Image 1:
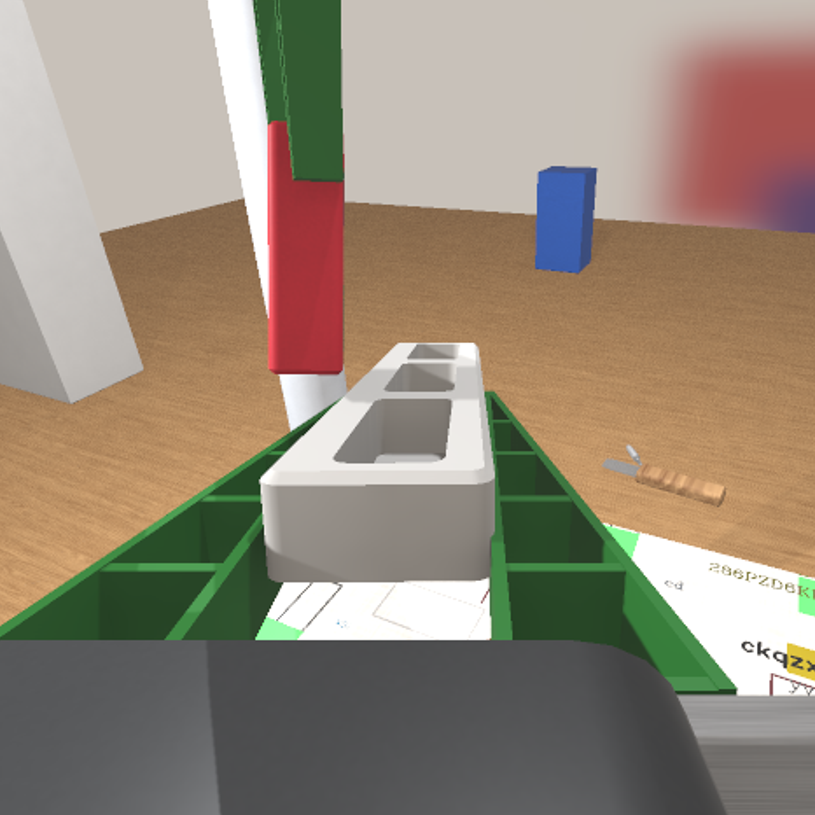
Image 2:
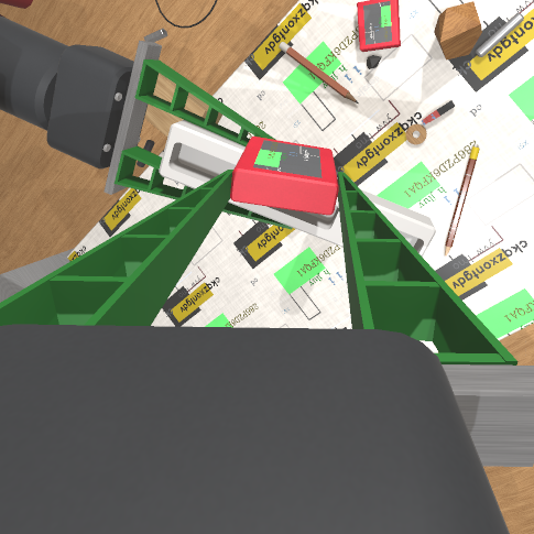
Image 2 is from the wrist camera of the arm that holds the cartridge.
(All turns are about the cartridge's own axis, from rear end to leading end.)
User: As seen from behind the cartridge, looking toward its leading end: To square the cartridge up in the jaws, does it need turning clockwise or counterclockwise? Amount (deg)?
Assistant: Counterclockwise, 9 degrees

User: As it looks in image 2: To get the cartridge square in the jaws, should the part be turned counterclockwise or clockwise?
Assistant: Counterclockwise
